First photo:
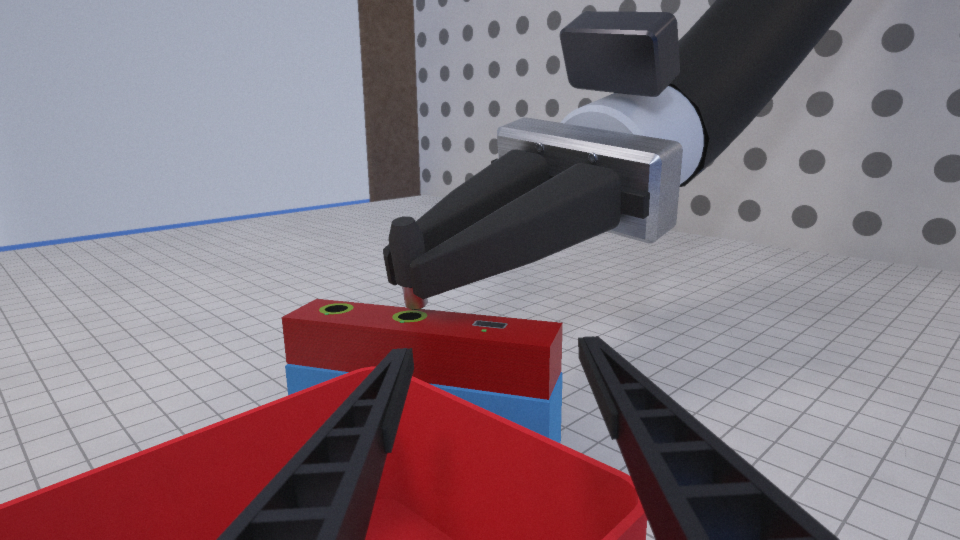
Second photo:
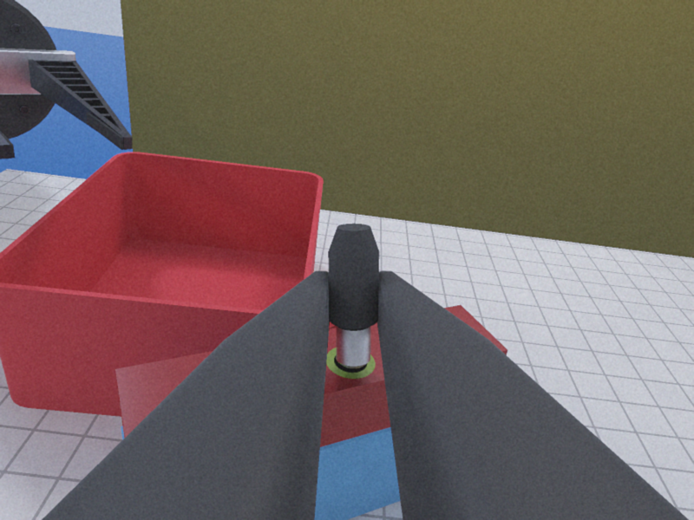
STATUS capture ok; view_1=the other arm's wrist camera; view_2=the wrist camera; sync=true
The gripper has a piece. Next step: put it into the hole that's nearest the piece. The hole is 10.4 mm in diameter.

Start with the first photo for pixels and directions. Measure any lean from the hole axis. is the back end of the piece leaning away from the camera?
no
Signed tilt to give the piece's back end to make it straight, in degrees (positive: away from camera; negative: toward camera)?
+14°
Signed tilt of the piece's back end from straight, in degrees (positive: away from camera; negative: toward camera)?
-14°
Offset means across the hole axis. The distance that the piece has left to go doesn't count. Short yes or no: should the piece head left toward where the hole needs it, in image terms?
Yes
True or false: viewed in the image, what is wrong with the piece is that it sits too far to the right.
True
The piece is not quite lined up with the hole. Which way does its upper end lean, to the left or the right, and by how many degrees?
To the left, 6°
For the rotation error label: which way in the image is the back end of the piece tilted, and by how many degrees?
Left, 6°
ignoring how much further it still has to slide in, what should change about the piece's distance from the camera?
make it closer
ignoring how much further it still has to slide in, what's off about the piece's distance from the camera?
it's too far
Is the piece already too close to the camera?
No
